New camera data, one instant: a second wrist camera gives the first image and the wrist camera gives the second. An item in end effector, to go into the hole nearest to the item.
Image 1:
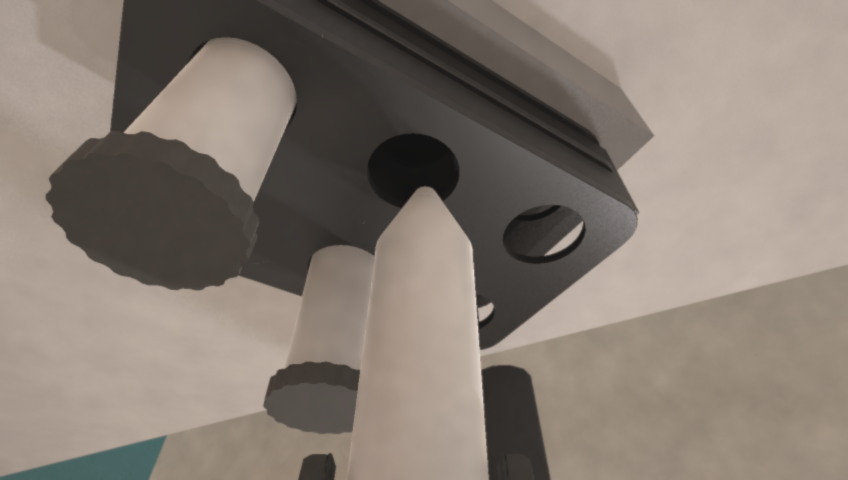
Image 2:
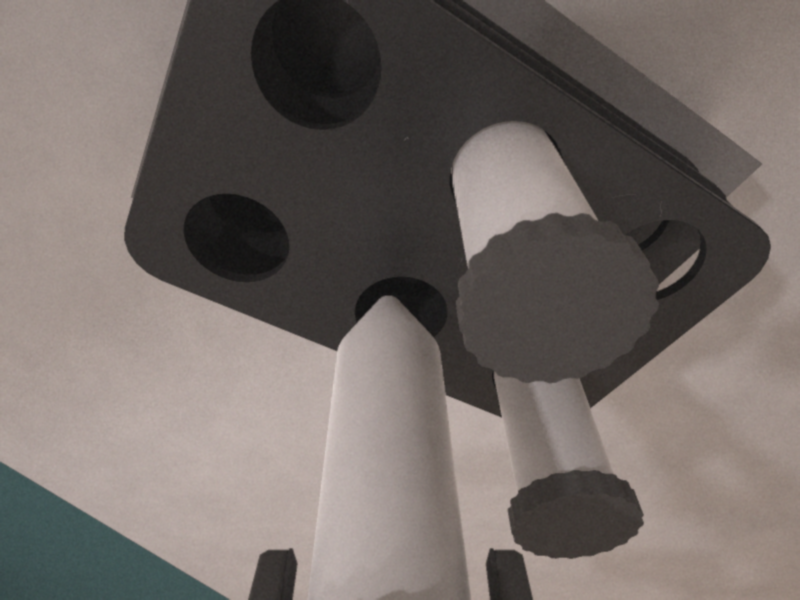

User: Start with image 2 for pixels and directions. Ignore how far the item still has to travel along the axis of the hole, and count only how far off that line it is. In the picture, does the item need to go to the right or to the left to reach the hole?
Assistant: It needs to go to the right.
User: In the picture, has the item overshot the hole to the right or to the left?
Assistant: It has overshot to the left.
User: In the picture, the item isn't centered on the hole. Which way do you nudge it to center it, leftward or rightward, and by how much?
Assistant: Rightward, 3.9 mm
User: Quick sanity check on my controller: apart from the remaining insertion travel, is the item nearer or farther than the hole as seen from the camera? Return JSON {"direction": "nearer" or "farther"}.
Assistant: {"direction": "nearer"}
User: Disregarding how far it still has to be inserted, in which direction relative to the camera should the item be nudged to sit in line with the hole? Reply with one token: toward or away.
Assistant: away
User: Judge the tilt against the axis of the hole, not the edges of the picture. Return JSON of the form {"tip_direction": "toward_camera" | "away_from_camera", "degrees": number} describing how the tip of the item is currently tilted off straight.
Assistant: {"tip_direction": "away_from_camera", "degrees": 3}
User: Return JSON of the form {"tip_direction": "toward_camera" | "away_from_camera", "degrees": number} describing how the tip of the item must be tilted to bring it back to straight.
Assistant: {"tip_direction": "toward_camera", "degrees": 3}
